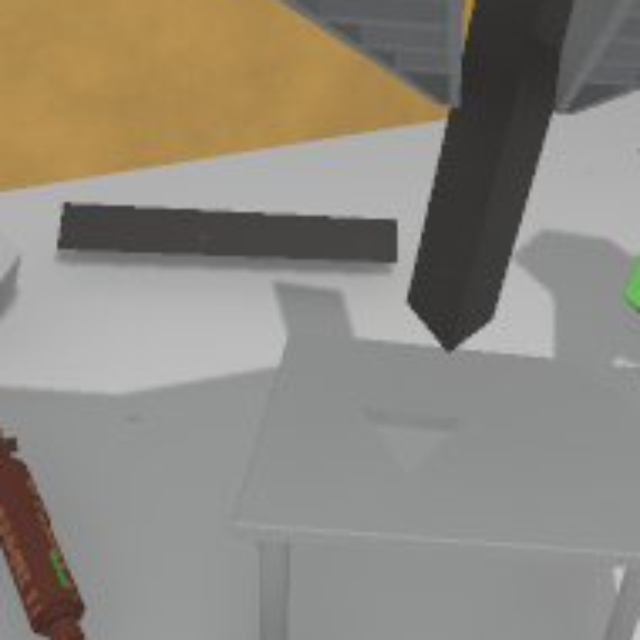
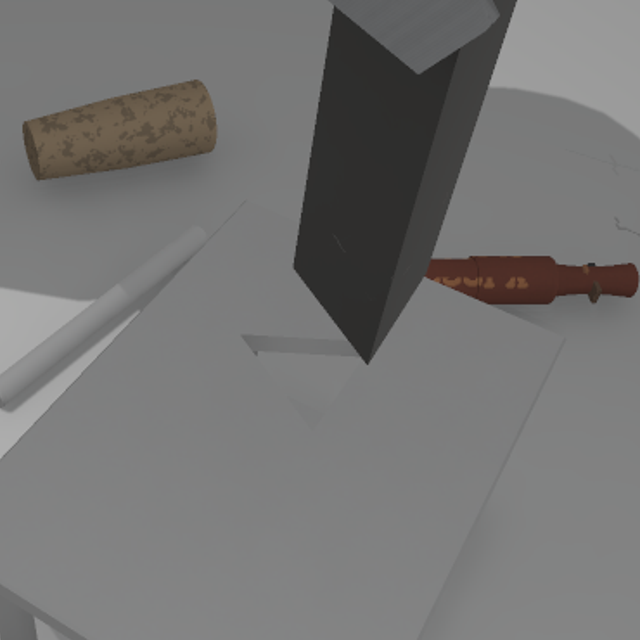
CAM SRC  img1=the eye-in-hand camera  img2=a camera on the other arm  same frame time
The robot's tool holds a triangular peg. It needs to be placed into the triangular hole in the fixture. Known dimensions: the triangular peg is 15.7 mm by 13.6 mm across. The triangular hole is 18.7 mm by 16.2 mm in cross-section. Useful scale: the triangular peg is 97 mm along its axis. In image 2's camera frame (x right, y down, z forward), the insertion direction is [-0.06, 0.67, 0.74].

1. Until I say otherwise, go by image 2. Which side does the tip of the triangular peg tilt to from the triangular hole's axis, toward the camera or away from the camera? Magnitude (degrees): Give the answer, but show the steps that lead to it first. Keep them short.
If it were straight, the triangular peg would be seen about 46° from end-on
It's seen about 40° from end-on
Its top leans 46 - 40 = 6° toward the camera, so its tip points away from the camera
So: away, 6 degrees

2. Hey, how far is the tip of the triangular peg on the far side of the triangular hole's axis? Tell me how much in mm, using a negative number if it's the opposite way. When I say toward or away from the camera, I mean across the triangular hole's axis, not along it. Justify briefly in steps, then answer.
Image 2: tip at [362, 300], triangular hole at [308, 367]
Image 1: tip at [449, 324], triangular hole at [411, 433]
Let g be the gap along the axis, d the offset away from image 2's camera, and s the offset to the right in image 2
s ≈ 4.6 mm
In image 2 it looks 8.8 mm out along the axis: 0.66 g + 0.75 d - 0.02 s = 8.8
In image 1 it looks 19.3 mm out along the axis: 0.76 g - 0.2 d + 0.62 s = 19.3
Solving: g = 20.1 mm, d = -5.8 mm
So: -5.8

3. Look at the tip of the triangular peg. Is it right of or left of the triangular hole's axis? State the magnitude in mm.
right, 4.6 mm

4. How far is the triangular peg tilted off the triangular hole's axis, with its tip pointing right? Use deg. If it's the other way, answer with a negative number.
0
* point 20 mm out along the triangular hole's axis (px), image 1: [422, 343]
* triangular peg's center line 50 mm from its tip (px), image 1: [523, 39]
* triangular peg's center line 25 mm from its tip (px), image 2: [405, 134]
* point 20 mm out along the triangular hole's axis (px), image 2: [331, 259]
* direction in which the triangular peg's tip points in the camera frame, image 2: [-0.03, 0.59, 0.81]
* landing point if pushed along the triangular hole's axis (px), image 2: [334, 409]
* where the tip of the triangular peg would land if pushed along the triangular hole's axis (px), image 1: [437, 414]
